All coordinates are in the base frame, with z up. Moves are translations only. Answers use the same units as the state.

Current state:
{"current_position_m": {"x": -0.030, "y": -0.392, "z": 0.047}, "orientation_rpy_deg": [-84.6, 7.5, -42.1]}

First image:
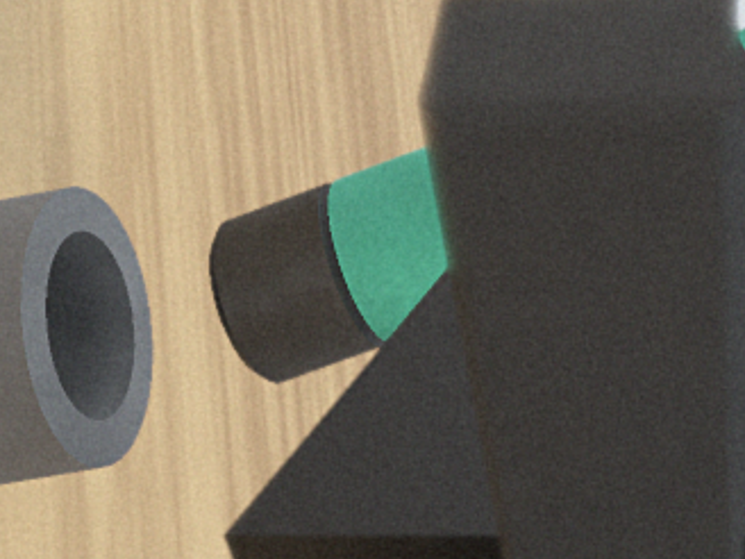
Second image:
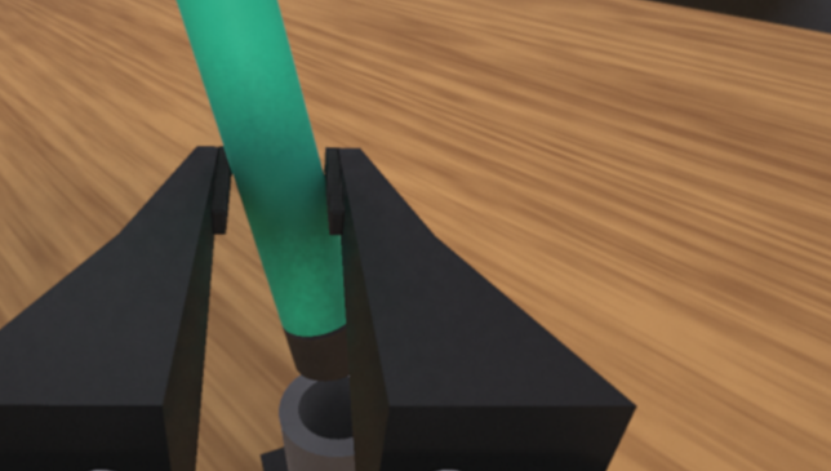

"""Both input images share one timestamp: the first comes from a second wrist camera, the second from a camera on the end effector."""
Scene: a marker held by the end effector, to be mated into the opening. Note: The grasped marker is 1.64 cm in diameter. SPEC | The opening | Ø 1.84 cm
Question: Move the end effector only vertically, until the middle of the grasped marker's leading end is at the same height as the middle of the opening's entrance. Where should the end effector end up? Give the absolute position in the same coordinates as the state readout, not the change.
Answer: {"x": -0.030, "y": -0.392, "z": 0.031}

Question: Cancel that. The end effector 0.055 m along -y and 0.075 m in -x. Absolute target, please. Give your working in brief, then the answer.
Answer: Now at {"x": -0.030, "y": -0.392, "z": 0.047}
Move by {"x": -0.075, "y": -0.055, "z": 0.000}
x: -0.030 - 0.075 = -0.105
y: -0.392 - 0.055 = -0.447
z: 0.047 + 0.000 = 0.047
=> {"x": -0.105, "y": -0.447, "z": 0.047}
